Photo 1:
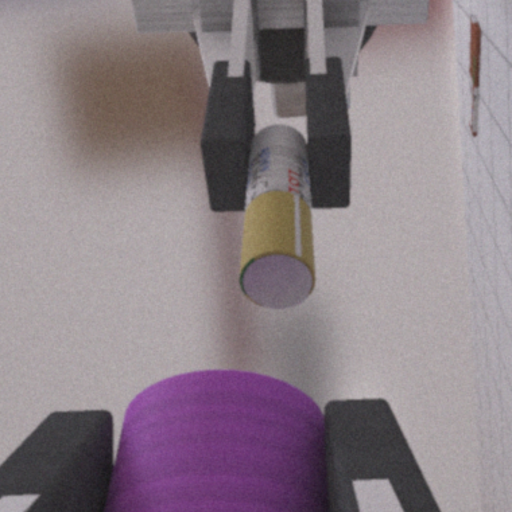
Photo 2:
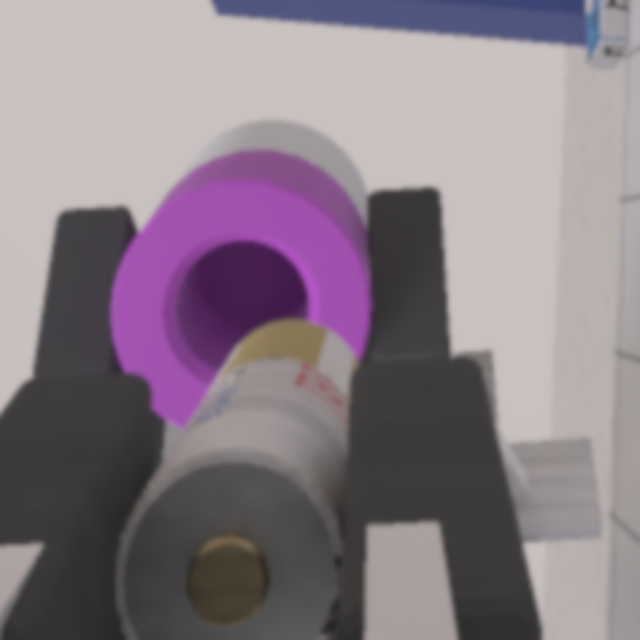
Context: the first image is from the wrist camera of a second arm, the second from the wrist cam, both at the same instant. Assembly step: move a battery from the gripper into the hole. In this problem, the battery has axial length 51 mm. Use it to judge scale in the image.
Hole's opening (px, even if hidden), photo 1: [225, 425]
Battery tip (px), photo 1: [277, 282]
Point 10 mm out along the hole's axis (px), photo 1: [230, 367]
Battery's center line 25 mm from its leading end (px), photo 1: [278, 205]
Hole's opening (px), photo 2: [241, 311]
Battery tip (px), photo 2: [292, 395]
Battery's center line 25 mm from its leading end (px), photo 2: [268, 464]
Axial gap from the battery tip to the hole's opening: 27.6 mm
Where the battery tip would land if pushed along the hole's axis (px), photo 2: [306, 309]
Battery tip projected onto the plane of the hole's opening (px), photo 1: [275, 423]
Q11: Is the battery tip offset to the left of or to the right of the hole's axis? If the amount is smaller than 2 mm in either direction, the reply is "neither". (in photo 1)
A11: Right
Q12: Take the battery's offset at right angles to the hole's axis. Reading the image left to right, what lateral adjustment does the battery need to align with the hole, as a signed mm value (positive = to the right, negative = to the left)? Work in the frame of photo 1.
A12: -7.6 mm
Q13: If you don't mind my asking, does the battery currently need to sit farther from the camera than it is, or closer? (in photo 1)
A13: farther
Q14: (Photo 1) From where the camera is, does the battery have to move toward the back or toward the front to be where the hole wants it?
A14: back
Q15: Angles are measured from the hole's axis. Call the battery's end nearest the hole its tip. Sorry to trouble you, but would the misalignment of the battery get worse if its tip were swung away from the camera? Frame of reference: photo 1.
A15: No
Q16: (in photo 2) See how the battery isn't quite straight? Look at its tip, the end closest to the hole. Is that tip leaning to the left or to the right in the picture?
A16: Right
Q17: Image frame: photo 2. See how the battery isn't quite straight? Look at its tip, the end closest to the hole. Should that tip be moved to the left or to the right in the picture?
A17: Left
